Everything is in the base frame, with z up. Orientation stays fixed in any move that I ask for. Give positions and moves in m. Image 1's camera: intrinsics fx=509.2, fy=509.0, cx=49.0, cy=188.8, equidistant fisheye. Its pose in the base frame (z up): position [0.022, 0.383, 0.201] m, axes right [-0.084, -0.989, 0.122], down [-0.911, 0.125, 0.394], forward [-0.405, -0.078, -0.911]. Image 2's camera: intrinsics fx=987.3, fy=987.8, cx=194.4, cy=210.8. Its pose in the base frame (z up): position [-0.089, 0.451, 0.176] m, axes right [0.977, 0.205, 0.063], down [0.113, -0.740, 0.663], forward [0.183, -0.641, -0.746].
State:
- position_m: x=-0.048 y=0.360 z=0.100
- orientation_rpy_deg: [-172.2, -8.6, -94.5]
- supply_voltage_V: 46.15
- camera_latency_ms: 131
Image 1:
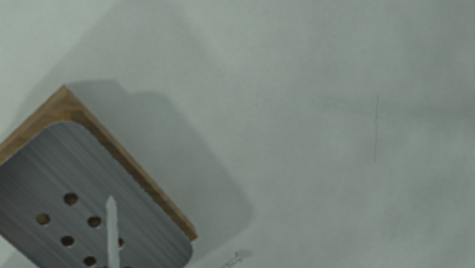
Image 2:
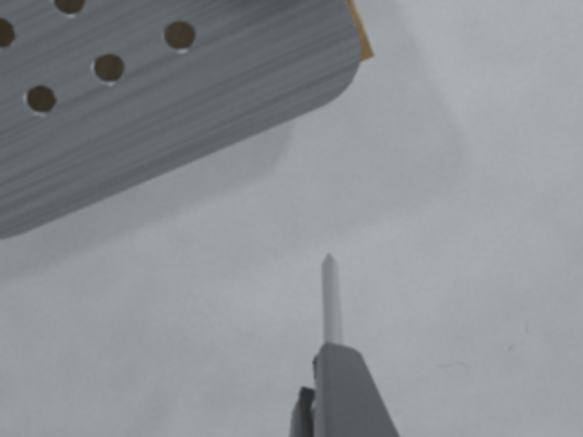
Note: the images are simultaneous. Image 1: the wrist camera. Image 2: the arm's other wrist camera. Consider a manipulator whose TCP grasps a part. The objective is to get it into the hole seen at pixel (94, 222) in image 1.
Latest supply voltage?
46.15 V
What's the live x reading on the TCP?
-0.048 m
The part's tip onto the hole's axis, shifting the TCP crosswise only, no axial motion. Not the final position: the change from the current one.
x=-0.039 y=0.003 z=-0.005
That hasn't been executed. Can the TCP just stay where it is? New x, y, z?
x=-0.048 y=0.360 z=0.100
